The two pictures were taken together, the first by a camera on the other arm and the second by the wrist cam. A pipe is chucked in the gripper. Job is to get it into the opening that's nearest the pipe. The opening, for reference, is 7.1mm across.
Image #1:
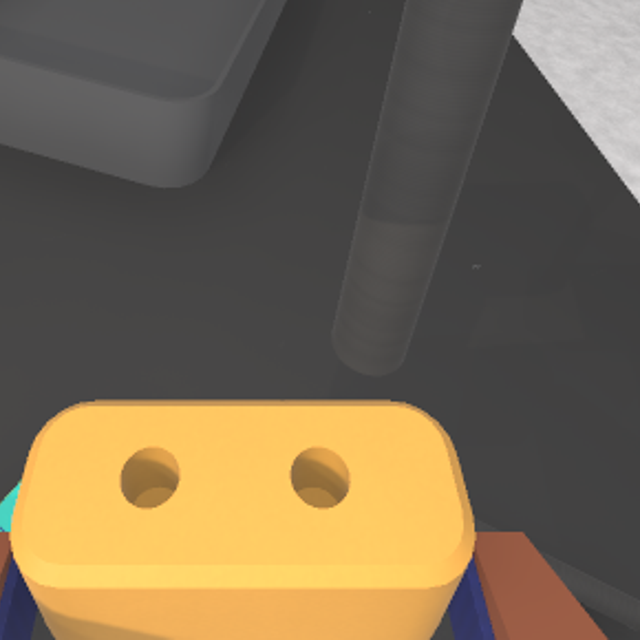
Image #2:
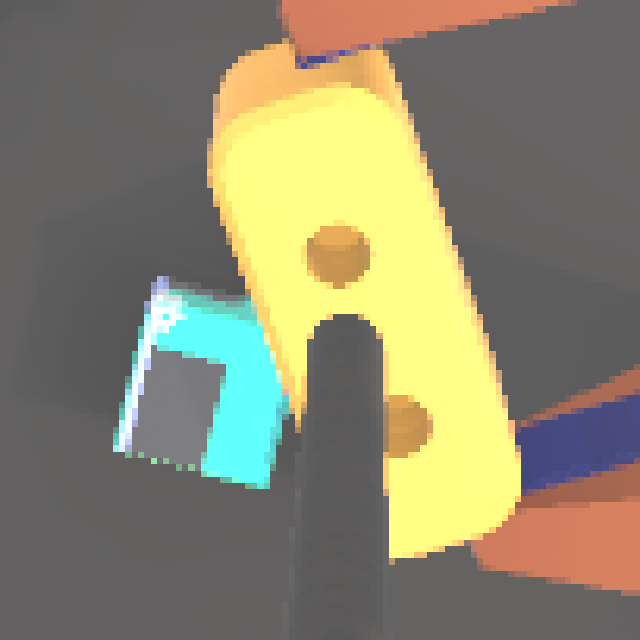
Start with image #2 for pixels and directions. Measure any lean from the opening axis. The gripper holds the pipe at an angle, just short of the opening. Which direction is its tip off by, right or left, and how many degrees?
Right, 2 degrees

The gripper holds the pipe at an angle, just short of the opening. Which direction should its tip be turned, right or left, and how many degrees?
Left, 2 degrees

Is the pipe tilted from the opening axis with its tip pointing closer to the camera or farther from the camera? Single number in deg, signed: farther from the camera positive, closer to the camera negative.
3

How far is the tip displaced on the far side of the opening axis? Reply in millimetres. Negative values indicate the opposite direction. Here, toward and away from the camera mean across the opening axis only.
-3

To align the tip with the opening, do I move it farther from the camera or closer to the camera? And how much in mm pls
3 mm farther
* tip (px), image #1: (368, 342)
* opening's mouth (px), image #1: (320, 476)
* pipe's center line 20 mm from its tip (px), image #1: (413, 178)
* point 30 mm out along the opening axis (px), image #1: (342, 317)
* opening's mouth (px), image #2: (338, 255)
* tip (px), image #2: (346, 349)
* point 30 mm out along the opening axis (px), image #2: (346, 391)
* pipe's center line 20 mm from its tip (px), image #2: (343, 450)
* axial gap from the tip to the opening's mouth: 27 mm
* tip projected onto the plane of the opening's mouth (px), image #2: (338, 231)
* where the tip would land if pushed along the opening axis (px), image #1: (342, 484)
